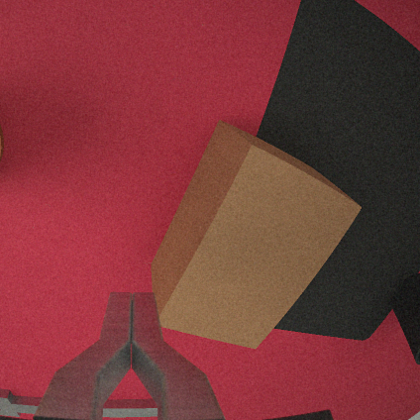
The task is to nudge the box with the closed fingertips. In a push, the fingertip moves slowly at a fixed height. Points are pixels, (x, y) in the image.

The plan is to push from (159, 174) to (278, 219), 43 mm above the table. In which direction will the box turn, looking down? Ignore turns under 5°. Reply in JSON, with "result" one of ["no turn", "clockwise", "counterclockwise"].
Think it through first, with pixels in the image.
In the image, it goes mostly right.
The center of mass is at (243, 239). Projected to the push's height, it's at (248, 249).
The push's line passes above the center of mass.
Pushing right, above the center of mass, turns it clockwise.
Answer: {"result": "clockwise"}
